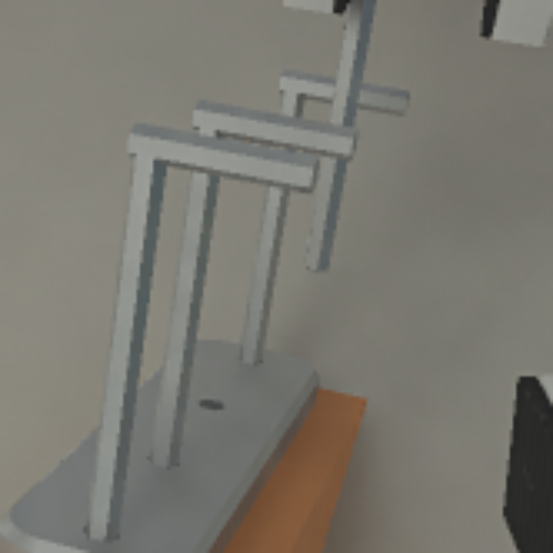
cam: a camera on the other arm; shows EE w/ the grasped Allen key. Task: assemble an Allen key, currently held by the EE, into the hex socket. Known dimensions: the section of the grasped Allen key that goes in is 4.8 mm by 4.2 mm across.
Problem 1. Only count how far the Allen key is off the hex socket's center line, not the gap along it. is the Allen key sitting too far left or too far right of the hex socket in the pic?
too far right
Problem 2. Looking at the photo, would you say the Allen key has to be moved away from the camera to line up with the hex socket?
No
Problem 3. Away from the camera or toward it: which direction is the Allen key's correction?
Toward the camera.
